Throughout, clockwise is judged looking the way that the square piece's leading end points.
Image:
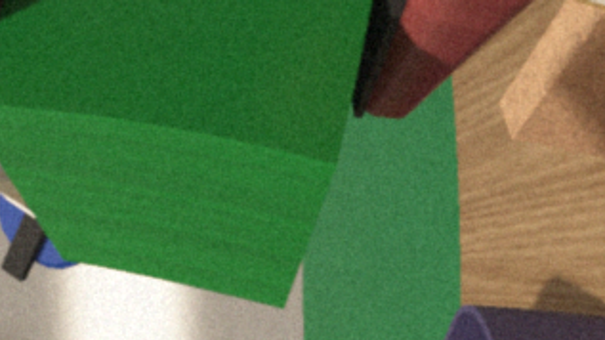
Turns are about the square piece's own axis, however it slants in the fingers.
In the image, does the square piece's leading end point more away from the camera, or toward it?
Away
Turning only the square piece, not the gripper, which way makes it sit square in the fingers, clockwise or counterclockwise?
Counterclockwise
